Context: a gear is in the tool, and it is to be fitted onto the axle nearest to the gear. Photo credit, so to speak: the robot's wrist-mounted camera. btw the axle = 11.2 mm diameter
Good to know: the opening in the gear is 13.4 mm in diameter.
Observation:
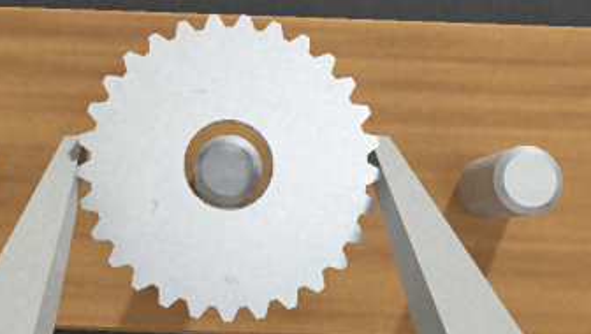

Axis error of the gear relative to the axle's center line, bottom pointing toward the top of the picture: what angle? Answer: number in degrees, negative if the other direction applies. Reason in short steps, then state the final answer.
Bottom at (227, 164)
10 mm back along its center line: (229, 164)
If it were straight, that would be at (228, 159)
The difference has a component of 4.9 px toward the bottom of the picture
At about 6.87 px/mm, that's 4.9 / 6.87 = 0.7 mm
Its tail end leans asin(0.7 / 10) = 4° that way, so its bottom points toward the top of the picture
So: 4
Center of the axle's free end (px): (228, 168)
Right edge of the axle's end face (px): (254, 168)
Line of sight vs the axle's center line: 4 degrees
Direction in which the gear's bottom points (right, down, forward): [0.00, 0.15, 0.99]
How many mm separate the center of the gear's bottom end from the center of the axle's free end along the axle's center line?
Can't tell exactly when looking along the axis: probably 5 to 25 mm. A look from the side would settle it.
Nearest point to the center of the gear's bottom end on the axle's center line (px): (229, 165)
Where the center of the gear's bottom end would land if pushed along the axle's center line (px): (226, 168)
